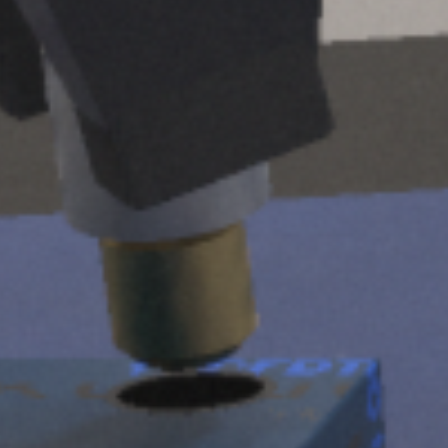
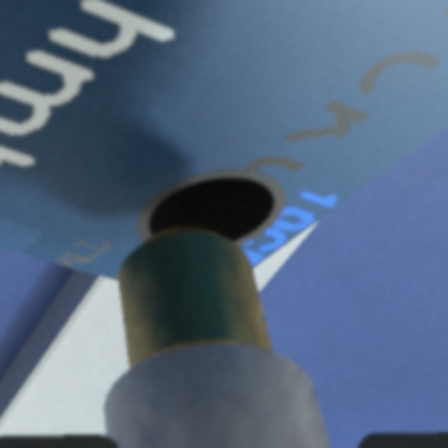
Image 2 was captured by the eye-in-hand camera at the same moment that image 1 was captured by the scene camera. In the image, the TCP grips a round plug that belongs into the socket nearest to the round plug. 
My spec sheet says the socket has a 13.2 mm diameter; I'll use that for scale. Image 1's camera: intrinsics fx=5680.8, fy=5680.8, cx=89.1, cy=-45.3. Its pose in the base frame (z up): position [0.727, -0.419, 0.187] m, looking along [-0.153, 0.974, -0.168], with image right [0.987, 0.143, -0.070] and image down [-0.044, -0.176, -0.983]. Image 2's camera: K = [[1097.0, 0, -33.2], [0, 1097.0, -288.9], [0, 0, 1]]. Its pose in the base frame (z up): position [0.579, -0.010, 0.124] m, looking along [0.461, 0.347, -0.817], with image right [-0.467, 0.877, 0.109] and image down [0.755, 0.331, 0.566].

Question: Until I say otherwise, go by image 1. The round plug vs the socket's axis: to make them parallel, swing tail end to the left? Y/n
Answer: no
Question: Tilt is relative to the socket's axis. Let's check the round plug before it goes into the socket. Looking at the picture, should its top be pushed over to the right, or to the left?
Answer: Right
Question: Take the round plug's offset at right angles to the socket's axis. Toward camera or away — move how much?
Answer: 5.0 mm away from the camera.
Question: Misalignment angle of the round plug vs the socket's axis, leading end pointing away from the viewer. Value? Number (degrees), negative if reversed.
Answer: 8
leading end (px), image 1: (187,351)
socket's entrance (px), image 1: (190,391)
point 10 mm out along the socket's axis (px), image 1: (183,282)
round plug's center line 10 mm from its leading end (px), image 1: (173,245)
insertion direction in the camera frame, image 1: [0.07, 0.98, 0.17]
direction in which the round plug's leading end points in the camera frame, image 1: [0.13, 0.94, 0.30]
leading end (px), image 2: (181,256)
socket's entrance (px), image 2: (211,214)
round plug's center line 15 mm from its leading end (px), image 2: (211,418)
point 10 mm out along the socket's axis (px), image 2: (242,313)
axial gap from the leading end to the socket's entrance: 4.9 mm
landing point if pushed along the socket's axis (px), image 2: (168,209)
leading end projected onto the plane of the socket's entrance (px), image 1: (191,405)
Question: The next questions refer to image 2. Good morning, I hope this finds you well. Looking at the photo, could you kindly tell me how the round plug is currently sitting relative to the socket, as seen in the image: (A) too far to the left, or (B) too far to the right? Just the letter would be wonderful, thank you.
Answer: A
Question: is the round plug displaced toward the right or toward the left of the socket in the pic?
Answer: toward the left
